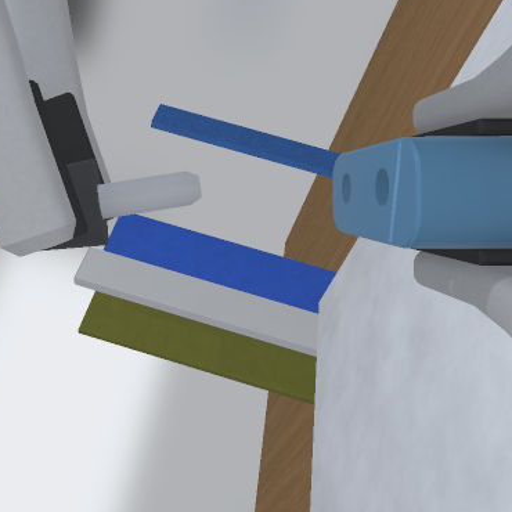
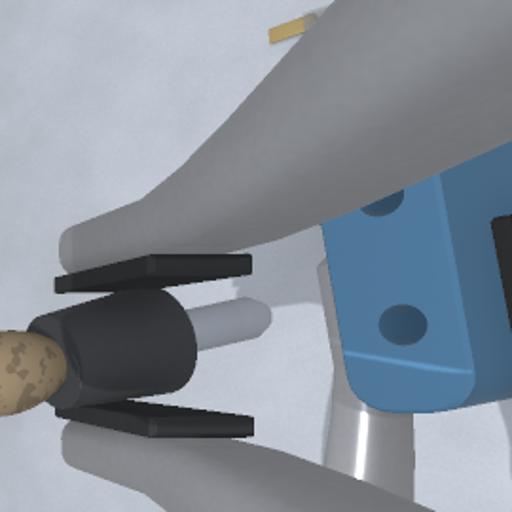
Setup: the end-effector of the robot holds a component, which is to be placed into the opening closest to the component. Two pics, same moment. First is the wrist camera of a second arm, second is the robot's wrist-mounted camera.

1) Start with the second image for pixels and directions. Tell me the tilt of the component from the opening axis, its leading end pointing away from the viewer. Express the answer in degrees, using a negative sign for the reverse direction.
-9
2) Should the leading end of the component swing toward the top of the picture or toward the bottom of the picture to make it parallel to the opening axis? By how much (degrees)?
Down, 5°
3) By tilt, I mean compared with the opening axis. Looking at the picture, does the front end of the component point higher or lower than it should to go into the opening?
higher
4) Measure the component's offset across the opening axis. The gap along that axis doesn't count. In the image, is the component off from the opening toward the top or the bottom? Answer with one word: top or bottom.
top
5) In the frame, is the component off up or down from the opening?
up
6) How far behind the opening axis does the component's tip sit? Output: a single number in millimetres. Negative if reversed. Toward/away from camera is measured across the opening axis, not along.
-0.4
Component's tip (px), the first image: (199, 186)
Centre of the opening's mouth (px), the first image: (382, 187)
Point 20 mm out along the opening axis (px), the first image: (242, 188)
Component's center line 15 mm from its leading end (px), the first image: (100, 201)
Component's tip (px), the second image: (259, 315)
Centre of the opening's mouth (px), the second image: (402, 325)
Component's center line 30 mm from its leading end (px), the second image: (38, 365)
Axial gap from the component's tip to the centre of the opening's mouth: 26.1 mm
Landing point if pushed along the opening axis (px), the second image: (401, 299)
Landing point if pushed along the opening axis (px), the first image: (373, 185)
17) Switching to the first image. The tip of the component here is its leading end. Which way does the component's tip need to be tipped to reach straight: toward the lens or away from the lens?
Toward the lens, by 5°.
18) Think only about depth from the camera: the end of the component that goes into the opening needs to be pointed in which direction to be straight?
Toward the camera
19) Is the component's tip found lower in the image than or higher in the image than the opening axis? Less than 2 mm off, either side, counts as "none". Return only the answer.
none
